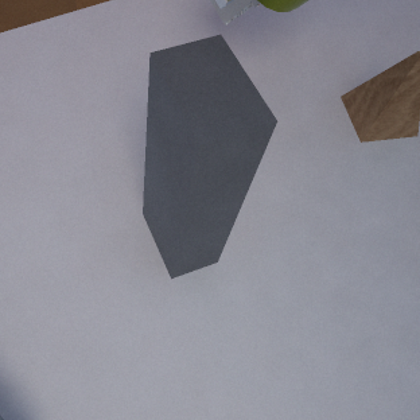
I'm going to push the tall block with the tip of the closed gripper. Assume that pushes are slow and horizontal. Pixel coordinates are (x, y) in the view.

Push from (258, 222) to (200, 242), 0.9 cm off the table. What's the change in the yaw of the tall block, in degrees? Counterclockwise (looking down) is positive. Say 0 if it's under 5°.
-32
